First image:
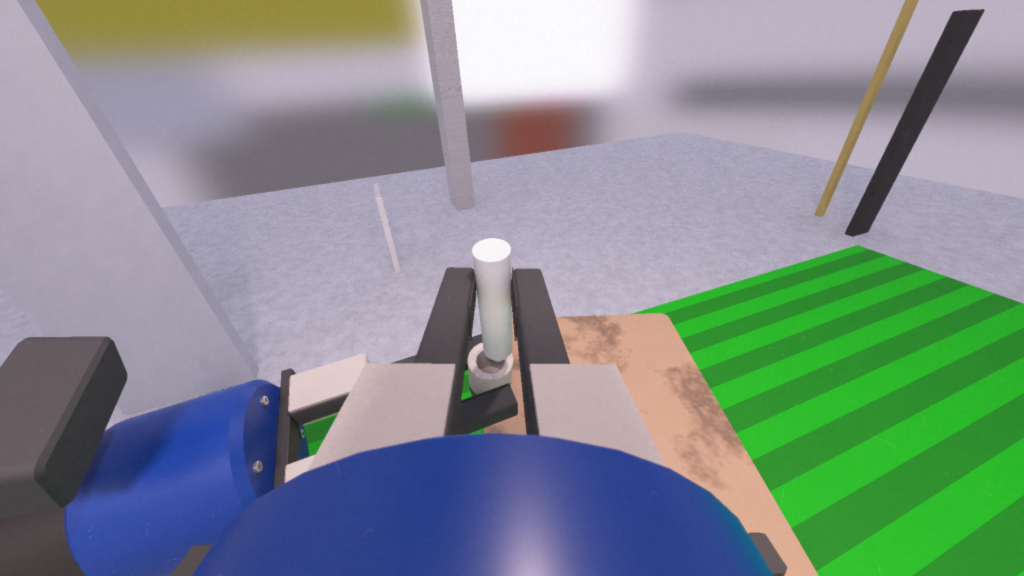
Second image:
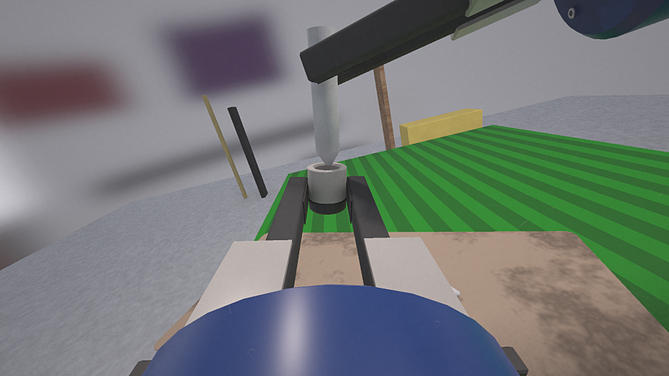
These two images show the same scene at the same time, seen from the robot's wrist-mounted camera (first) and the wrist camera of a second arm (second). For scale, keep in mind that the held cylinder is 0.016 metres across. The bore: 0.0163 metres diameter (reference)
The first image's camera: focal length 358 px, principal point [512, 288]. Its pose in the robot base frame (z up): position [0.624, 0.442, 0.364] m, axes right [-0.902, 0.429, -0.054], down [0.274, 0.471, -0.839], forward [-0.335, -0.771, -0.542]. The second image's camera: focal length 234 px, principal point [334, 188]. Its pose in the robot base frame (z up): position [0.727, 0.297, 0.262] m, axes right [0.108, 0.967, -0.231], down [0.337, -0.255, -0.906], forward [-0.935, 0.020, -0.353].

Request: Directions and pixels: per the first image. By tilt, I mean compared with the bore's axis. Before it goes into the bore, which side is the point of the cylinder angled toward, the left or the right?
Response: It's angled toward the right.
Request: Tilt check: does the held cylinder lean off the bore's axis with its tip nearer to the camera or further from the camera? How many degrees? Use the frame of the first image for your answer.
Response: Nearer, 1°
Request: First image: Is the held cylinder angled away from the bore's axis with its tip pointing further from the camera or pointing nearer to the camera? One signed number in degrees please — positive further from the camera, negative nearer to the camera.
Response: -1
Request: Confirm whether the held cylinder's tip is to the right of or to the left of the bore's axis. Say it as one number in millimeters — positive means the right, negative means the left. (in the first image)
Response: 4.6
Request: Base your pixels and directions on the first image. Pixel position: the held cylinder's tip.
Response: [498, 358]
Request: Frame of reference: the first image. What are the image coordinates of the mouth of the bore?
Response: [490, 359]
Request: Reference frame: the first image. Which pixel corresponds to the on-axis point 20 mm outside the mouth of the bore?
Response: [490, 337]
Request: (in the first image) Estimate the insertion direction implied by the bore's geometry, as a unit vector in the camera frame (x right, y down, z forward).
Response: [-0.05, 0.71, 0.70]
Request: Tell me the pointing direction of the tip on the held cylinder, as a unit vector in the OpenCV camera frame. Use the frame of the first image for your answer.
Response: [0.01, 0.73, 0.69]
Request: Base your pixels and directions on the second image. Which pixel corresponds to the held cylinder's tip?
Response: [328, 164]
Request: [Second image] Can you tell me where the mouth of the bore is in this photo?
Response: [327, 166]
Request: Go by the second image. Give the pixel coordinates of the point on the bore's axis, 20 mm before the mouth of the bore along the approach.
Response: [326, 135]
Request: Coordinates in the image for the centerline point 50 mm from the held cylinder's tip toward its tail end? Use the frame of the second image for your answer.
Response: [324, 83]
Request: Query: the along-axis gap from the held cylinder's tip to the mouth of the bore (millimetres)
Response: 0.3 mm
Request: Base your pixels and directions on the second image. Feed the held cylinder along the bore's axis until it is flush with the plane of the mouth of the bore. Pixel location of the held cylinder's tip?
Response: [328, 164]
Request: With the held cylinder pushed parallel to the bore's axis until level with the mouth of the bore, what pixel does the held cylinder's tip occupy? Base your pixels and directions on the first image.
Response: [498, 358]
